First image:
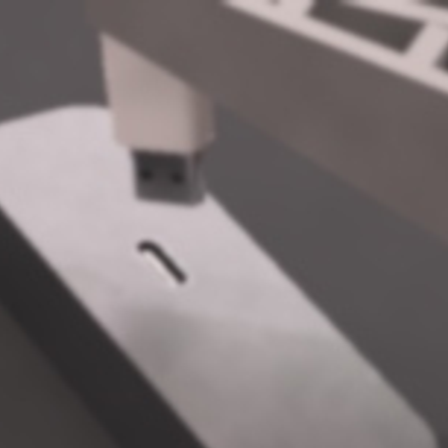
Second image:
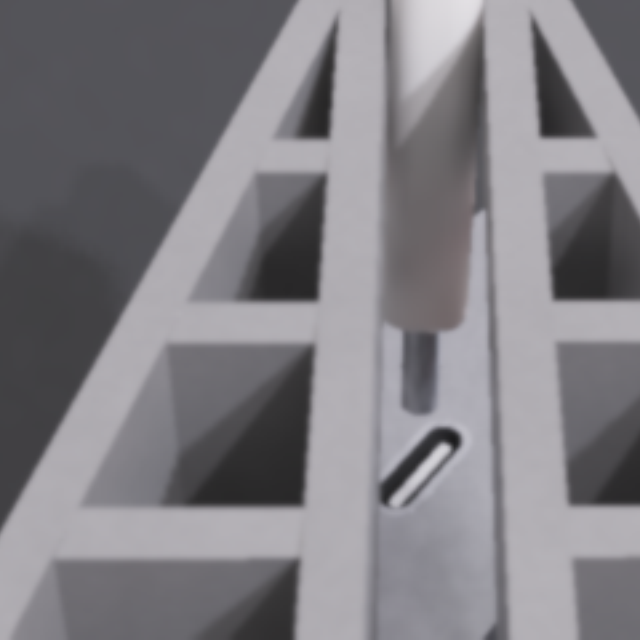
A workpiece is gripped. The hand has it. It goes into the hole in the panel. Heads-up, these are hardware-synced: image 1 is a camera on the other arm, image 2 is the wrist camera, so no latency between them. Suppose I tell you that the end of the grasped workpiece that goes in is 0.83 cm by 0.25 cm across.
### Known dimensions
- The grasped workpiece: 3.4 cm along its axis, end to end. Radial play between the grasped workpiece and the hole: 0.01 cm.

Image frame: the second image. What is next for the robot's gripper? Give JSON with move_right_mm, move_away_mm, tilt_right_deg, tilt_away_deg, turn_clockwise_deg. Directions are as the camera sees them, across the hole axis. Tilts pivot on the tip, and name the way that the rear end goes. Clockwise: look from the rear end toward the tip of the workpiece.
{"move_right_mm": 0.0, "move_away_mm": 0.0, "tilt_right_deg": -3, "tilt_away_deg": -14, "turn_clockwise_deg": 35}
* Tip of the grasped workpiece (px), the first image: [169, 200]
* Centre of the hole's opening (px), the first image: [161, 262]
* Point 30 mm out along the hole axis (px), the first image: [193, 14]
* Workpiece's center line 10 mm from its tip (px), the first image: [161, 112]
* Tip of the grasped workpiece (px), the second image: [419, 384]
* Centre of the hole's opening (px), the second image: [420, 467]
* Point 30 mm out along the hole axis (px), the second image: [416, 132]
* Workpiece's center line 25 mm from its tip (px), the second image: [434, 42]
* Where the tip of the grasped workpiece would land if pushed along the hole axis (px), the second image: [420, 466]
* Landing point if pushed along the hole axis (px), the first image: [161, 262]

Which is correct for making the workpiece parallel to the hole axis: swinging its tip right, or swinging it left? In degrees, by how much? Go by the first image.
Left, 12°

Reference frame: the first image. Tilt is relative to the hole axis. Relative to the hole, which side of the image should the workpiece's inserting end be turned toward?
Left
